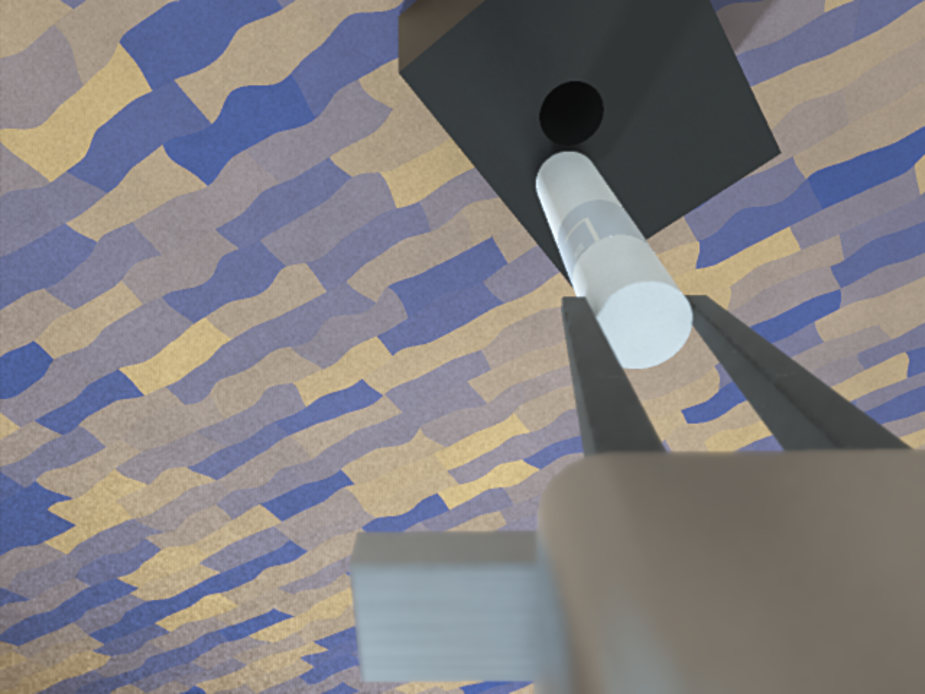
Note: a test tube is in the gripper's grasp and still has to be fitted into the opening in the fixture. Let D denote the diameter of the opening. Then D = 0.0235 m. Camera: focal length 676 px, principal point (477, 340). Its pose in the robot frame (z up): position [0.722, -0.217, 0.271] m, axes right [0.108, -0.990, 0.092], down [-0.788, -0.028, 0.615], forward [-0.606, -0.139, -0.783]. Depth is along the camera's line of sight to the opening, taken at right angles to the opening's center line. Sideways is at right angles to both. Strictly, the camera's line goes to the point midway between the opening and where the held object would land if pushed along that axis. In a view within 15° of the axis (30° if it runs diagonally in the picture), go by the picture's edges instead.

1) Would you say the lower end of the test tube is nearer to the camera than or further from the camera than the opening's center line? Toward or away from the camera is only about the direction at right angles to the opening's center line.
Further
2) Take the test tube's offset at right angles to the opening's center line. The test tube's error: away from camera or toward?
Away from the camera.
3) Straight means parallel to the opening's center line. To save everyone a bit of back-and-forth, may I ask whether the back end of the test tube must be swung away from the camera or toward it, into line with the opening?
Away
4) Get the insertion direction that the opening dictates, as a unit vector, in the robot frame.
[0.00, 0.00, -1.00]
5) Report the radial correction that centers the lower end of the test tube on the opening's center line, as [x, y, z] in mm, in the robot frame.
[22.8, 1.2, 0.0]
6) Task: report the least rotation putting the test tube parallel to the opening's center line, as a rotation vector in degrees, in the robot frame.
[4, -8, 0]
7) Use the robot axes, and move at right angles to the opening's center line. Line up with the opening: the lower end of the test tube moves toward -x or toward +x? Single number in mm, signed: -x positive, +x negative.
-22.8
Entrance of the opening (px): (571, 114)
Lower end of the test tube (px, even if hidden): (566, 181)
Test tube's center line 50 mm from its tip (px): (591, 229)
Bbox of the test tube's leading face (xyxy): [539, 153, 593, 207]
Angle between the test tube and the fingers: 9°
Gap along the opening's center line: 6.3 mm
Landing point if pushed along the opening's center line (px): (563, 174)
